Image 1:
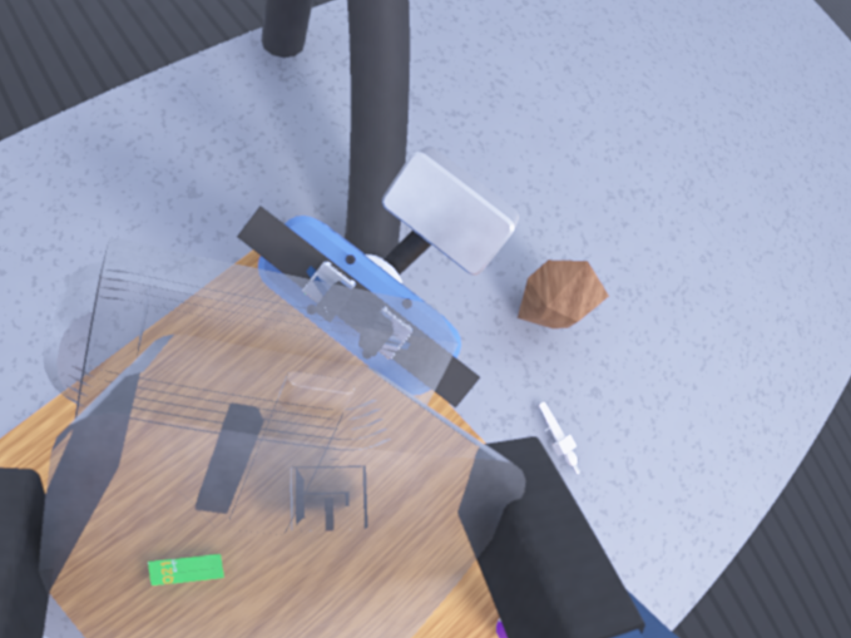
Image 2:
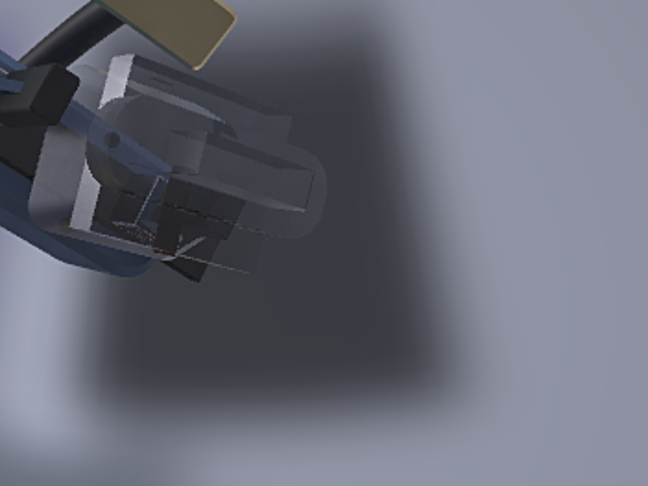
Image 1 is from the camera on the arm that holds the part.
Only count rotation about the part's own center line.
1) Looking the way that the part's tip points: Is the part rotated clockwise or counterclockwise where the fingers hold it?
clockwise

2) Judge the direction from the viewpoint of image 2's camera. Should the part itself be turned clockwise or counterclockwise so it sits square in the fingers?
clockwise

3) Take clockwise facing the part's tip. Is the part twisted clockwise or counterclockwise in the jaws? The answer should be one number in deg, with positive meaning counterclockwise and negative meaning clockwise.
15

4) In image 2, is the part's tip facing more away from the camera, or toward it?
toward
